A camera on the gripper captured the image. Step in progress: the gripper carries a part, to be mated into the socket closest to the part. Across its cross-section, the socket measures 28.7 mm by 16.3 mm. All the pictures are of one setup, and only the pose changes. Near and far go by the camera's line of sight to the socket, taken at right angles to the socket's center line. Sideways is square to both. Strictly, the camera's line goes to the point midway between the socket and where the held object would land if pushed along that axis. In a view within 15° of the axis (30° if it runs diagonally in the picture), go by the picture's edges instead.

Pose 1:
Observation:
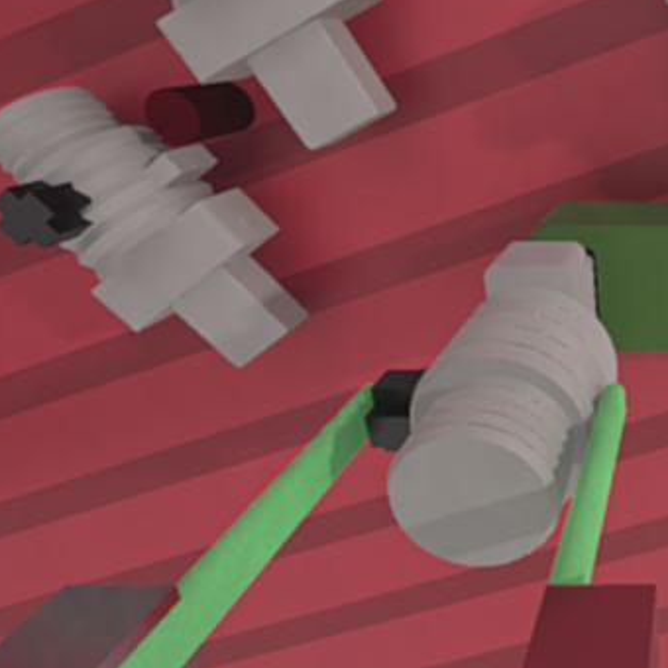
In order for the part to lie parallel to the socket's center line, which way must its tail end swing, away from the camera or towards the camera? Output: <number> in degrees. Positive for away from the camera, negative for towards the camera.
0
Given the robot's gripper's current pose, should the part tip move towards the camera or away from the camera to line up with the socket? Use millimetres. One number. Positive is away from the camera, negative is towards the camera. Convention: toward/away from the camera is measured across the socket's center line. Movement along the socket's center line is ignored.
0.6
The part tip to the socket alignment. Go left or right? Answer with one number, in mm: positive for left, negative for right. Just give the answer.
1.0

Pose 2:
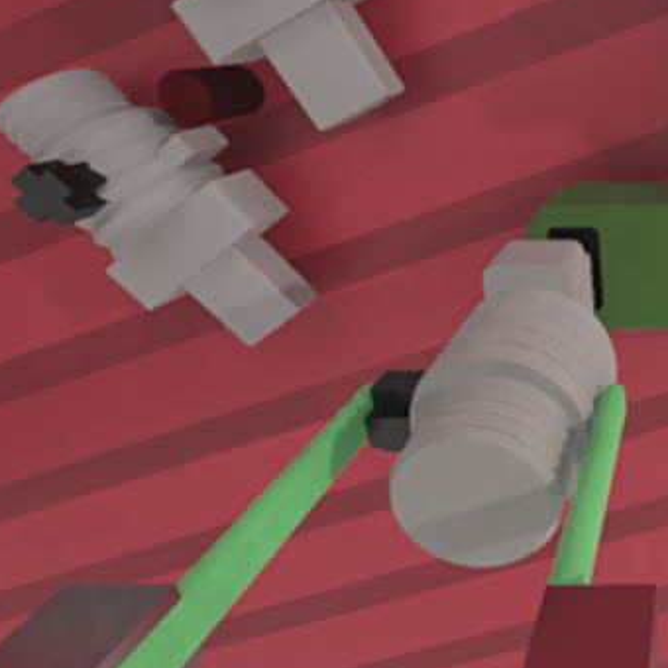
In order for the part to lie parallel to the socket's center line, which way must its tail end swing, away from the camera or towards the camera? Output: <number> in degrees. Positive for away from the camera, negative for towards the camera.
0
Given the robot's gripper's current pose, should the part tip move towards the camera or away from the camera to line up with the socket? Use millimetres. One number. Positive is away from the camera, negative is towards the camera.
-3.2
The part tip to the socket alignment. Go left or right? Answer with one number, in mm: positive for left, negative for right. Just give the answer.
1.8

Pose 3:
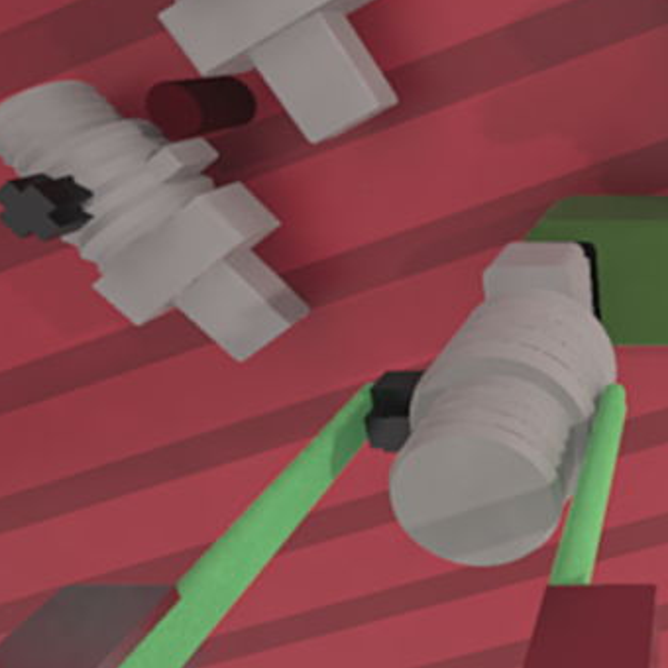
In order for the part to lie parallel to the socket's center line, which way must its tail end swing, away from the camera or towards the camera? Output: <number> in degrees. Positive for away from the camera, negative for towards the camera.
1
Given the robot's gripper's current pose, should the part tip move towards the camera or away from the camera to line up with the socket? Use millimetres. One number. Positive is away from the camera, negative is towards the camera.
-2.1

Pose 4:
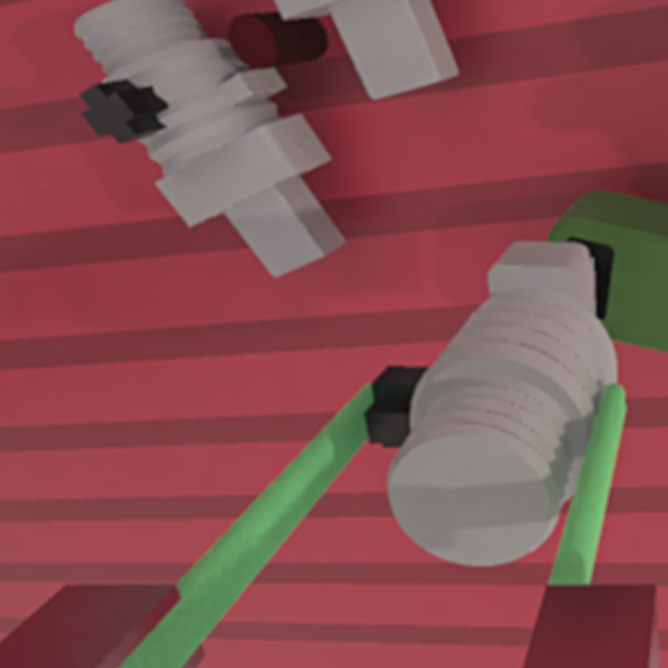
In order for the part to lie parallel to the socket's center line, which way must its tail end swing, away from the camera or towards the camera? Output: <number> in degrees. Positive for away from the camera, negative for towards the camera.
7
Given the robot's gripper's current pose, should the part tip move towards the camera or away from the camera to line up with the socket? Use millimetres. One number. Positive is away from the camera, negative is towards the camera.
1.9

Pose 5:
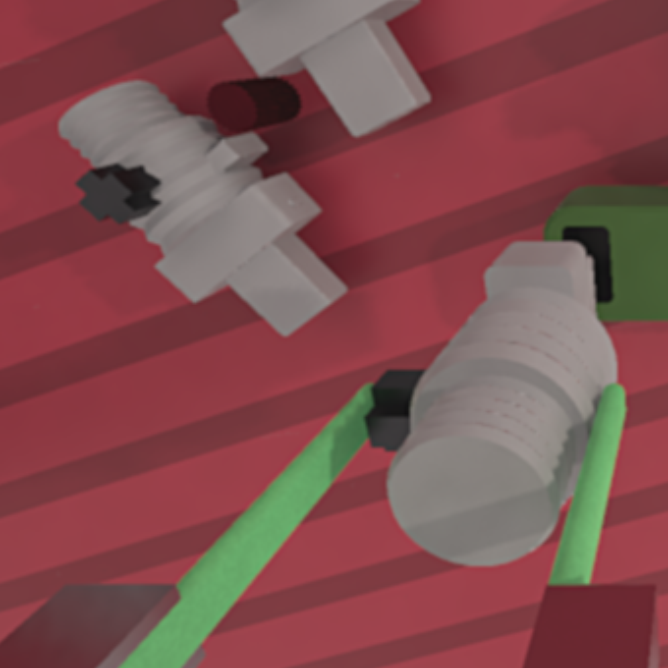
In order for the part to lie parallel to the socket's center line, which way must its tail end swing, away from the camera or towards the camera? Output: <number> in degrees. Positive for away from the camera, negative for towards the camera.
0
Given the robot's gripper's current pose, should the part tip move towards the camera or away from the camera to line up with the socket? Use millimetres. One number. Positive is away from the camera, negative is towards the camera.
0.0
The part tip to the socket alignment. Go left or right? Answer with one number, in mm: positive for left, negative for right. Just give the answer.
0.0

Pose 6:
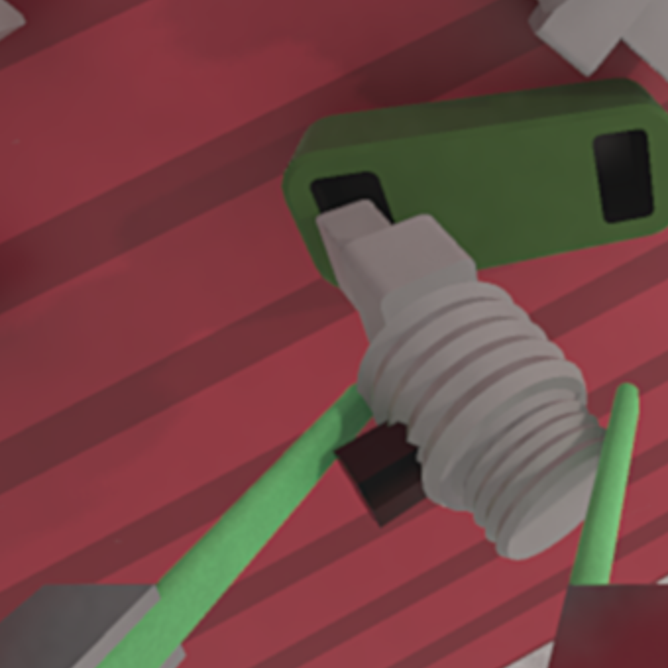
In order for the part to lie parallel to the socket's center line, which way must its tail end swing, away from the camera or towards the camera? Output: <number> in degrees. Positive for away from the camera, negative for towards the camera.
-3
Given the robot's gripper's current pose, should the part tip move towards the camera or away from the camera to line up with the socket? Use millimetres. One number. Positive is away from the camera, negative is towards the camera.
-2.4
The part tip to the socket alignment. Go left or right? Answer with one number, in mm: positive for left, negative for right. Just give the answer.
-0.8

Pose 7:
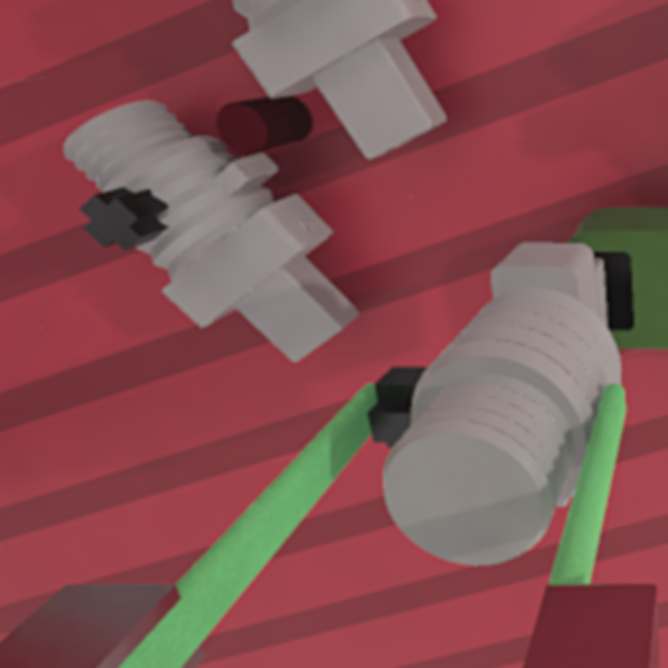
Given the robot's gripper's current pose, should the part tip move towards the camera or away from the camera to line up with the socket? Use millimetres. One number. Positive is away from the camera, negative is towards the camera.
2.0
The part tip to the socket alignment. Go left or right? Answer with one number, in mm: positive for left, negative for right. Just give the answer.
-6.2
